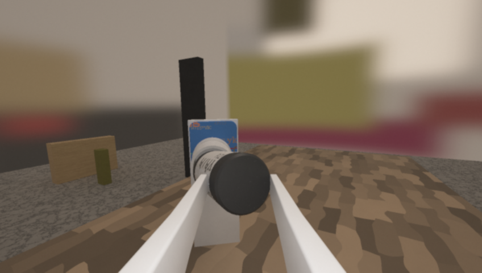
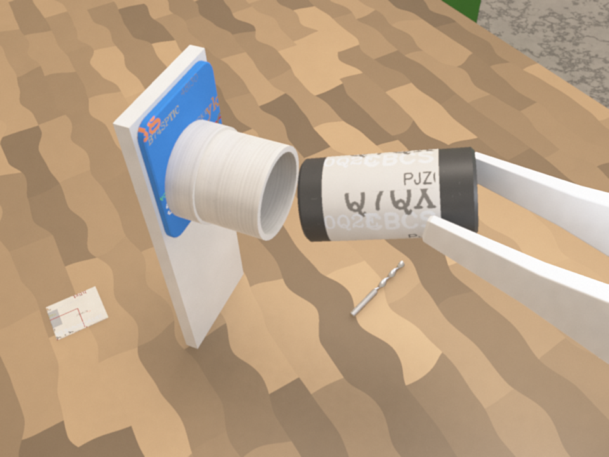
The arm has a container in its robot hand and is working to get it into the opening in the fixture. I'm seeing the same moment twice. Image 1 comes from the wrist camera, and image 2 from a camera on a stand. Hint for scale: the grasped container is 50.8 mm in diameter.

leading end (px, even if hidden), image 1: (212, 170)
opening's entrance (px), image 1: (212, 167)
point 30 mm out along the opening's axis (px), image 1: (212, 174)
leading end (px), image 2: (306, 200)
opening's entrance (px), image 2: (279, 193)
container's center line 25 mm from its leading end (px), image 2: (347, 198)
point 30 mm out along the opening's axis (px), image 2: (324, 206)
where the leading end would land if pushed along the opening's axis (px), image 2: (278, 192)
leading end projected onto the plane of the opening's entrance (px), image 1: (212, 166)
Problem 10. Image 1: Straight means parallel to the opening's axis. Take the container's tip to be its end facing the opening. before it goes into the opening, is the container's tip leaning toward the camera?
no
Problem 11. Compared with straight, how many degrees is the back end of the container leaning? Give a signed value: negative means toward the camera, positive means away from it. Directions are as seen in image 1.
-11°
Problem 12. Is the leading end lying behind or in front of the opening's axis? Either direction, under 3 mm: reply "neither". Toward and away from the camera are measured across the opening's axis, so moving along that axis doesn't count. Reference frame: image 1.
neither
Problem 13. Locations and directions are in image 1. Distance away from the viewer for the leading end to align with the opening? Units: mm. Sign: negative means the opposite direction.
1
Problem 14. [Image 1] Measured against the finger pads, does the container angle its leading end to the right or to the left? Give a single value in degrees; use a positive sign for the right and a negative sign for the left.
-24
